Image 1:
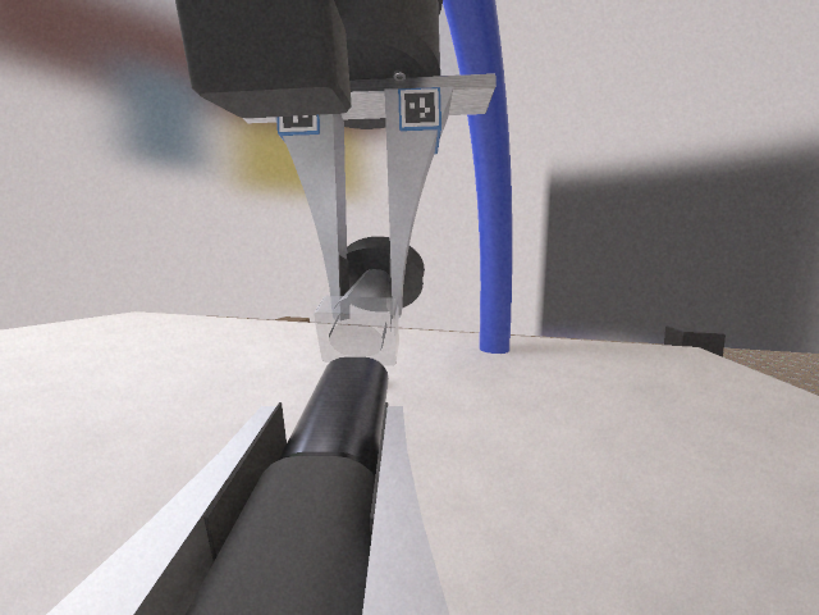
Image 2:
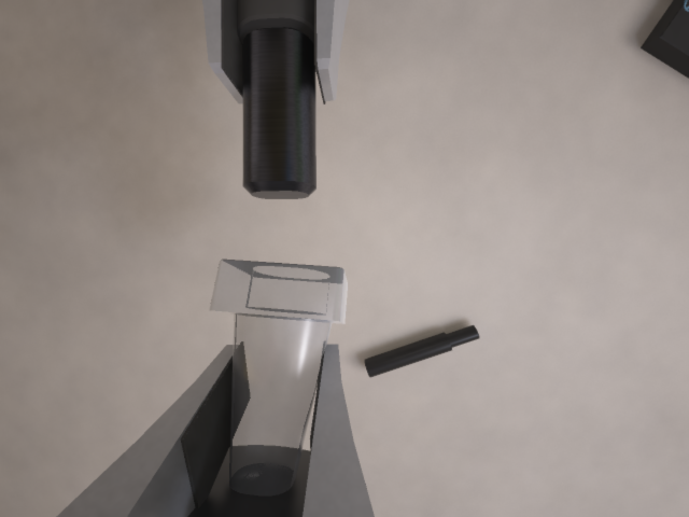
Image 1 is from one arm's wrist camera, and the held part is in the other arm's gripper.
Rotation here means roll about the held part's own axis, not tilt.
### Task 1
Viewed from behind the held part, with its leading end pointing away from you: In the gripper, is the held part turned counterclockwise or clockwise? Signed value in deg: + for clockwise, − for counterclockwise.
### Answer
-2

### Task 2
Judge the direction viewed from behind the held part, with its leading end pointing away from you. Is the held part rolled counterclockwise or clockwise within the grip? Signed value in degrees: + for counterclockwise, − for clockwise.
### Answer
2
